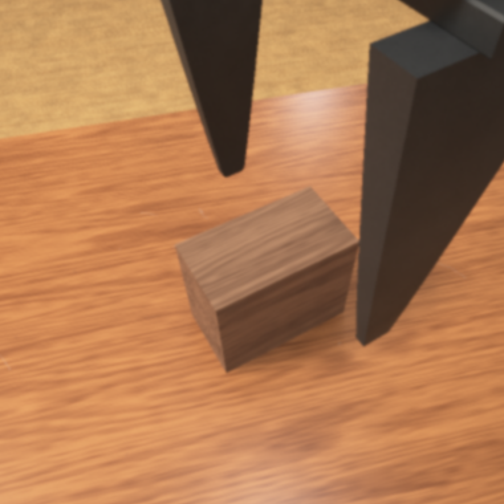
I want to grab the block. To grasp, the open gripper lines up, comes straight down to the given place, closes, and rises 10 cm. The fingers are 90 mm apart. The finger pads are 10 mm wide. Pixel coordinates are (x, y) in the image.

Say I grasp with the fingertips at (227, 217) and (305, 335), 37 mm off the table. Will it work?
Yes
